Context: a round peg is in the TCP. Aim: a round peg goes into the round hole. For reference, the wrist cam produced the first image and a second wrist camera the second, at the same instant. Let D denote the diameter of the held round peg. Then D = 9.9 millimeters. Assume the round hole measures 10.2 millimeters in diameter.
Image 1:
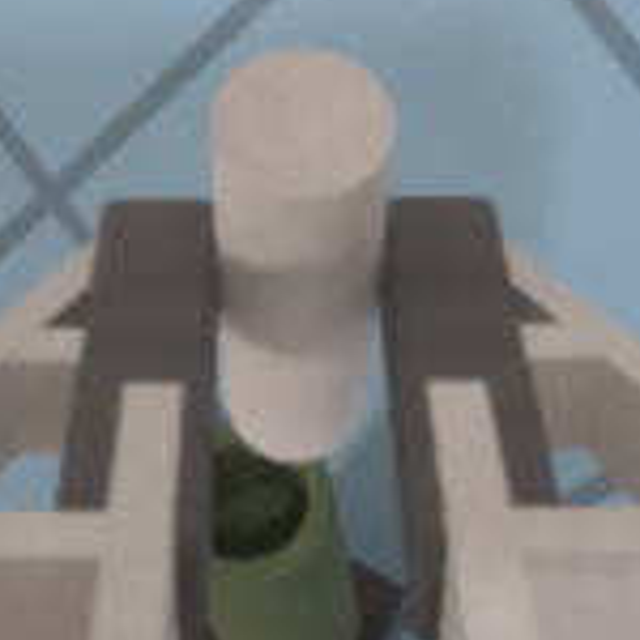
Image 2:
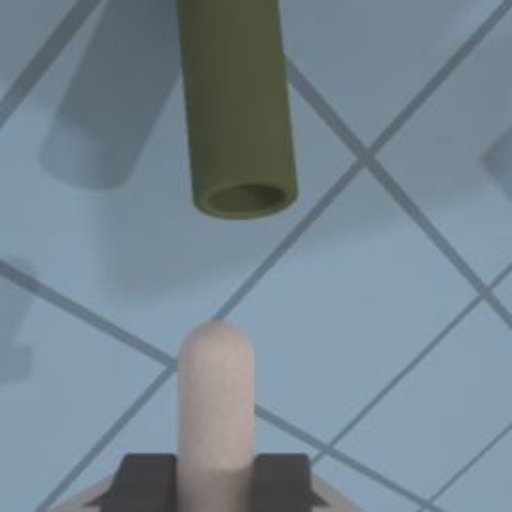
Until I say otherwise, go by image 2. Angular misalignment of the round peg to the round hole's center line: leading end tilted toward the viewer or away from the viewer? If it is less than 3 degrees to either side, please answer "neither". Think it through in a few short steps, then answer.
If it were straight, the round peg would be seen about 77° from end-on
It's seen about 81° from end-on
Its rear end leans 81 - 77 = 4° away from the viewer, so its leading end points toward the viewer
Answer: toward

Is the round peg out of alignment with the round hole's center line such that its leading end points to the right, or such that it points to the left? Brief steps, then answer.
Leading end at (216, 321)
20 mm back along its center line: (215, 475)
If it were straight, that would be at (229, 475)
The difference has a component of 14.6 px to the left
At about 7.87 px/mm, that's 14.6 / 7.87 = 1.9 mm
Its rear end leans asin(1.9 / 20) = 5° that way, so its leading end points to the right
Answer: right

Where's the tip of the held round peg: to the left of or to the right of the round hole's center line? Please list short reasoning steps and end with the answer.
Leading end at (216, 321), round hole at (246, 201)
Gap along the axis ≈ 16.0 mm
Pushed straight in, it lands at (206, 205)
Its miss has a component of 39.9 px to the left
Scale that way ≈ 7.49 px/mm
Offset = 39.9 / 7.49 = 5.3 mm
Answer: left
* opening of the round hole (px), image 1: (246, 498)
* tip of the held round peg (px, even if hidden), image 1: (295, 421)
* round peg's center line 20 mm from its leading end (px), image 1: (298, 280)
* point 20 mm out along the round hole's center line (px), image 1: (214, 405)
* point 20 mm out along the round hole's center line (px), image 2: (259, 347)
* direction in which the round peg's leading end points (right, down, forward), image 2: [0.00, -1.00, 0.07]
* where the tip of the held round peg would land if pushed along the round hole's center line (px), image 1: (312, 494)

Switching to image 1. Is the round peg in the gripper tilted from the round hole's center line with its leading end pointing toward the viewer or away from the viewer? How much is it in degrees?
3 degrees toward
